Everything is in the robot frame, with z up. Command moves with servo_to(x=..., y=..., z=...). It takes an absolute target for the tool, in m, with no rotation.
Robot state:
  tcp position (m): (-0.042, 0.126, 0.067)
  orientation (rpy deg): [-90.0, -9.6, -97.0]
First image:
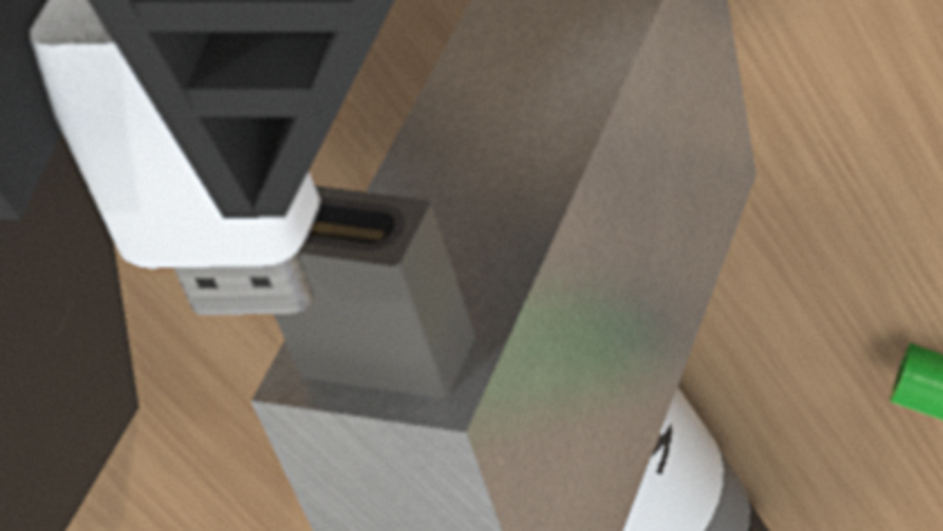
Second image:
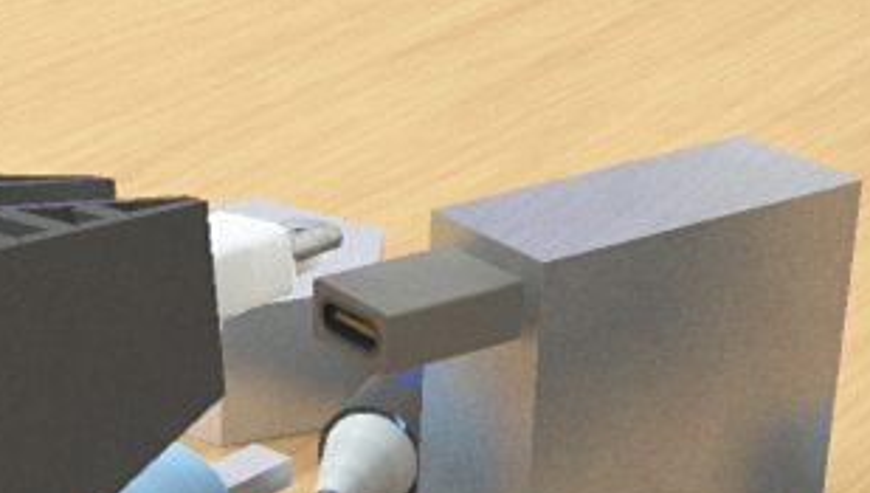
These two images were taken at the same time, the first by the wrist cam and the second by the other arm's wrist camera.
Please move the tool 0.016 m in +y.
servo_to(x=-0.042, y=0.142, z=0.067)
